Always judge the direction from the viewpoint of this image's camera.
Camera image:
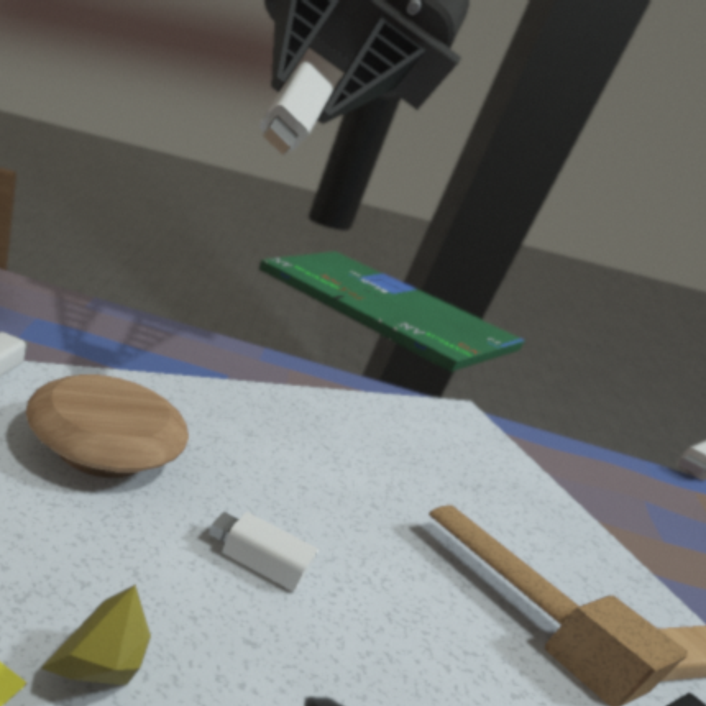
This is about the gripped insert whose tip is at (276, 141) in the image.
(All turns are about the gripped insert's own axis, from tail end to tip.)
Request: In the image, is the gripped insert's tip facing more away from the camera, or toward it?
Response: Toward

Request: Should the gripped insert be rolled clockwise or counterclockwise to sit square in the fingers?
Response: Counterclockwise
